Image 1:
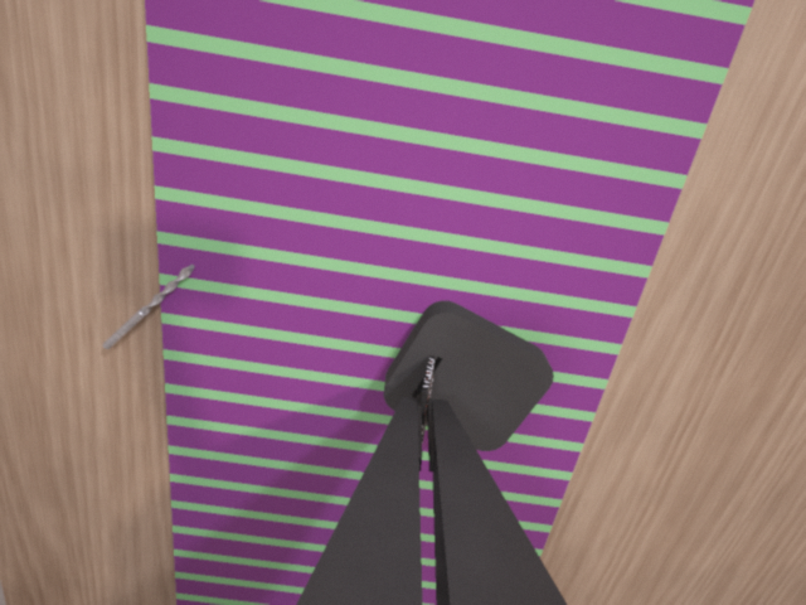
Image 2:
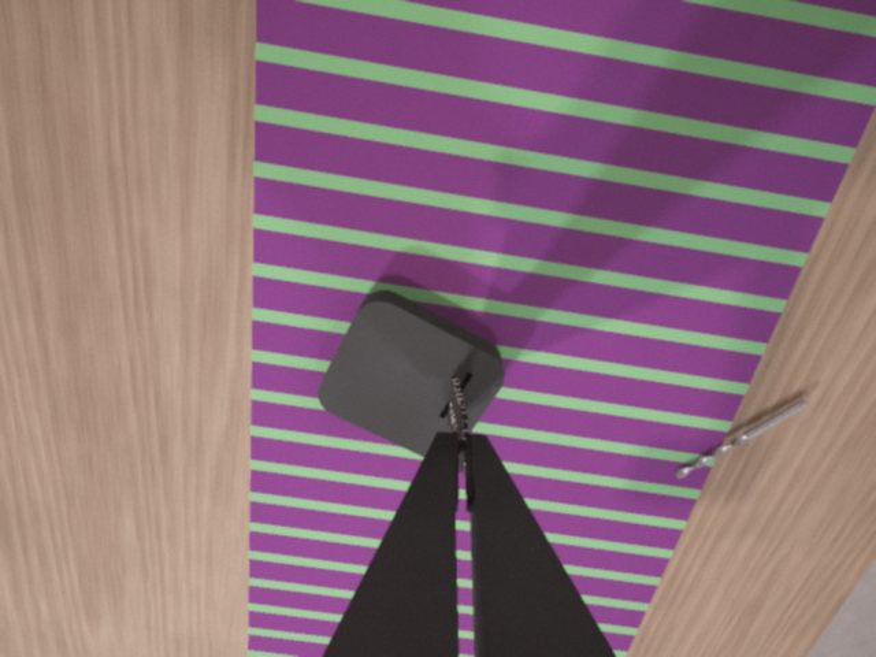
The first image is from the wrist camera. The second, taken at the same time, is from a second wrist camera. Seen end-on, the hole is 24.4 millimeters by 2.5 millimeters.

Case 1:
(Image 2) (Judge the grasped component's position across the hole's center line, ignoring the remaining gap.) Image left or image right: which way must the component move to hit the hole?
Image right

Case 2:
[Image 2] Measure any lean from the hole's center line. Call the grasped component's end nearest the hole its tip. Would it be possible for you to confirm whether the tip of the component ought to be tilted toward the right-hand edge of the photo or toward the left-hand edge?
It ought to be tilted toward the right-hand edge.

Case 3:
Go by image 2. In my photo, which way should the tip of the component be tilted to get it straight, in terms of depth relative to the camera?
Away from the camera

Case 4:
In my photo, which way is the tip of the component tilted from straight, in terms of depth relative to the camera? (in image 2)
Toward the camera

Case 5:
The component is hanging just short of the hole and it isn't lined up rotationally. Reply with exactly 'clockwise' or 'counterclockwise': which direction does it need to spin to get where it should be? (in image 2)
clockwise
